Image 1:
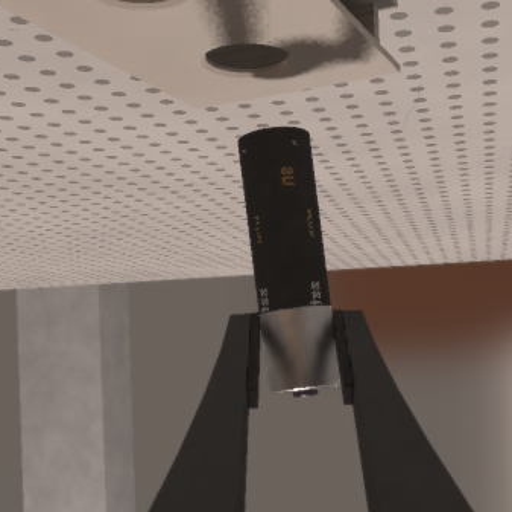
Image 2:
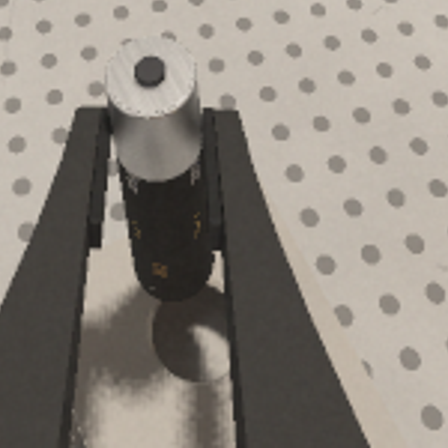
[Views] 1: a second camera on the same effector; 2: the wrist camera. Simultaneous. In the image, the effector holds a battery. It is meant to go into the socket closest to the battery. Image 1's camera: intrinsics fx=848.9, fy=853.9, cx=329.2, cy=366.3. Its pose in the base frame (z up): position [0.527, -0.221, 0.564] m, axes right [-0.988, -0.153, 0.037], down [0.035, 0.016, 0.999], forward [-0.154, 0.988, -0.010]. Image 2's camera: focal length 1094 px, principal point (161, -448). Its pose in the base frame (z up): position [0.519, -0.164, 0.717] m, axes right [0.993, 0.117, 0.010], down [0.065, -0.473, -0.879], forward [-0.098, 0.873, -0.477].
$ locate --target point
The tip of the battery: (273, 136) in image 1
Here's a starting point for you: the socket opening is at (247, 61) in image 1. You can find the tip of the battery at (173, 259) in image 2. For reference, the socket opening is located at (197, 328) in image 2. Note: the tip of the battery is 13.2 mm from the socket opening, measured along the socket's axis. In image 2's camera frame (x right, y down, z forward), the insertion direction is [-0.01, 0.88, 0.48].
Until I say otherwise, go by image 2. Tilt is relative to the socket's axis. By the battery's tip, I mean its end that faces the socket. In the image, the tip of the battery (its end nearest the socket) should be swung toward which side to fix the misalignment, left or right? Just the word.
left
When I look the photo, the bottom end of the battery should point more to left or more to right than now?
left
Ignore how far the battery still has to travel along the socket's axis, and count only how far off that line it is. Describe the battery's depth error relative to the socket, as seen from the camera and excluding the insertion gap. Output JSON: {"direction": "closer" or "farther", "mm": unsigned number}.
{"direction": "farther", "mm": 4.2}
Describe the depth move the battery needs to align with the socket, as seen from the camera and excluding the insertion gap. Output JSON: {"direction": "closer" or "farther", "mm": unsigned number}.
{"direction": "closer", "mm": 4.2}
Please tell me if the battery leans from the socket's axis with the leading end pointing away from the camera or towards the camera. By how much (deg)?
0 degrees
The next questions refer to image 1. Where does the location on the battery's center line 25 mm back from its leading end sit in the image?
(289, 262)
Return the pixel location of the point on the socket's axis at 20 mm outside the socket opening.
(251, 166)
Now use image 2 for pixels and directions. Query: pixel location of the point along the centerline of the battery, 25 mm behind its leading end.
(162, 173)
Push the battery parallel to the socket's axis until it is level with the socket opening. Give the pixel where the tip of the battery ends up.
(172, 301)
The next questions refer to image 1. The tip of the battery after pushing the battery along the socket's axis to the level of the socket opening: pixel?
(271, 69)
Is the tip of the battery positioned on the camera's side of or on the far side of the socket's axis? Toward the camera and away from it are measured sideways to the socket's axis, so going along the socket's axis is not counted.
Far side
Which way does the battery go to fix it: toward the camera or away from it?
Toward the camera, 4.3 mm.
